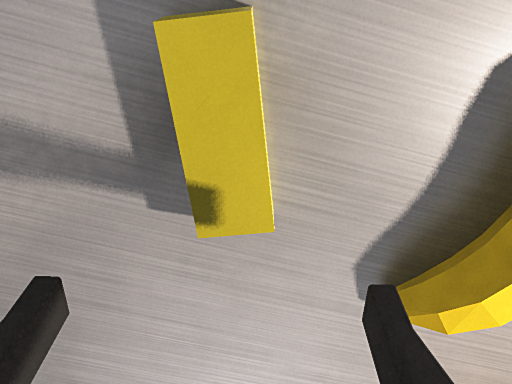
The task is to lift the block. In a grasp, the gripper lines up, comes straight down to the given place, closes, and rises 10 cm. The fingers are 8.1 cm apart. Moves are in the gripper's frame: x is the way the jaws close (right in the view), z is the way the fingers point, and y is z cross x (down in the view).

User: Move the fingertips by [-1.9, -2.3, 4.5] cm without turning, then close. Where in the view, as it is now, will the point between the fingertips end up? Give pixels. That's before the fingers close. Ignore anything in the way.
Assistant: [171, 154]

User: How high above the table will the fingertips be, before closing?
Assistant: 0.3 cm

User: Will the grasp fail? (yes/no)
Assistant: no

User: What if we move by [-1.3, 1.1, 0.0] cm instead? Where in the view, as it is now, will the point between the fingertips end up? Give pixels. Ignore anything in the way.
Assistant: [171, 328]

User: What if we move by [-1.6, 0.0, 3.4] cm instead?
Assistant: [178, 228]
